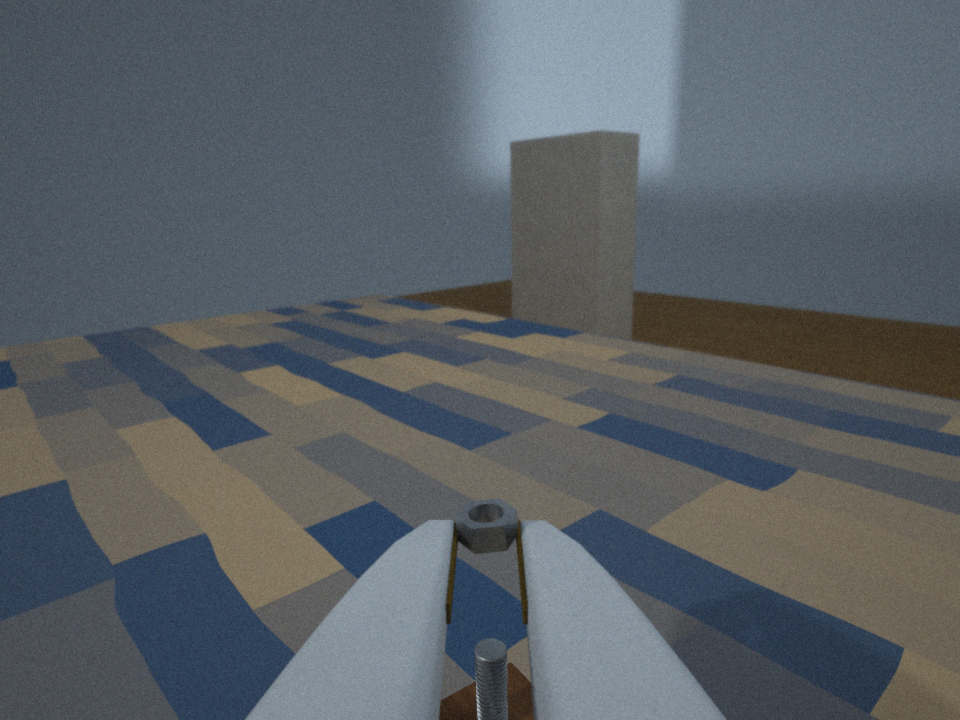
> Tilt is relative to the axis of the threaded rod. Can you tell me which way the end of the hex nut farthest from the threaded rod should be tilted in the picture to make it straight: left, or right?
Right
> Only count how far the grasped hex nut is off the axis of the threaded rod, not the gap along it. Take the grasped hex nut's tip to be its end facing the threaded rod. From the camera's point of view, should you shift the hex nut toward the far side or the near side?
The near side
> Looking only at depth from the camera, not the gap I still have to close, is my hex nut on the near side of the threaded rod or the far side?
It's on the far side.
